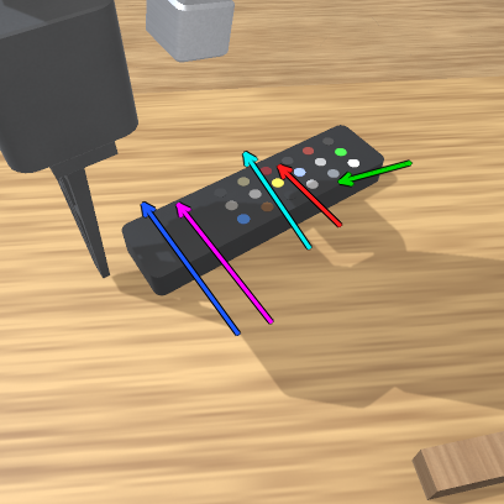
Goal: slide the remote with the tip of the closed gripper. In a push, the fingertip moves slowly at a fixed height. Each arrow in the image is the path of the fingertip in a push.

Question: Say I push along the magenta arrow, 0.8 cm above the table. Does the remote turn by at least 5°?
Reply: Yes

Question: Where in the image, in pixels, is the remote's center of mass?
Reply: (260, 201)

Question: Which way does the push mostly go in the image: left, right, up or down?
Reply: up

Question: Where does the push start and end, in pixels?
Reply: From (270, 321) to (178, 205)
